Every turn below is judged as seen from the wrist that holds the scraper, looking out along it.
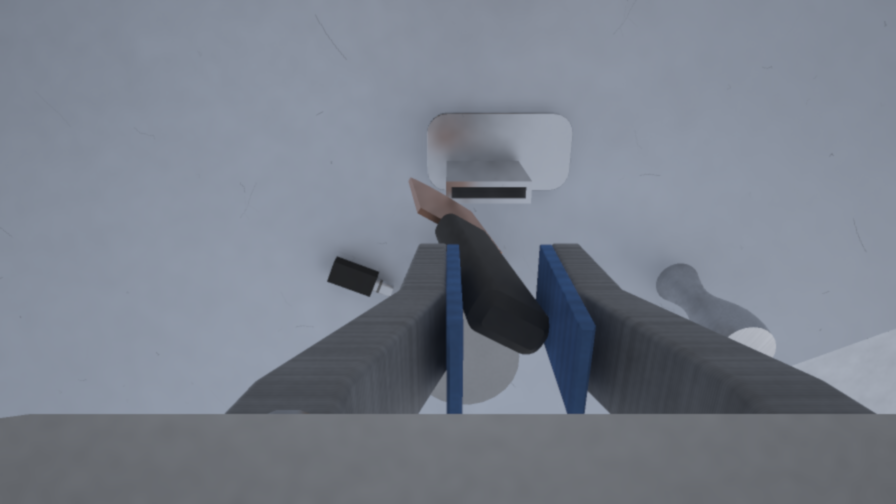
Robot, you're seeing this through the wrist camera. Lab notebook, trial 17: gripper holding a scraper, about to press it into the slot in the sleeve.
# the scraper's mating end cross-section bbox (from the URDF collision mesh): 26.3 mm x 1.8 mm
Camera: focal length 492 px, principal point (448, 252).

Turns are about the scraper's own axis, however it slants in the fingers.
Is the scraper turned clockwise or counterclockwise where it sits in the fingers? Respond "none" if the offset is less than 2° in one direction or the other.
clockwise
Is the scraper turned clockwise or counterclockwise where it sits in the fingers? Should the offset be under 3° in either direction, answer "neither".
clockwise
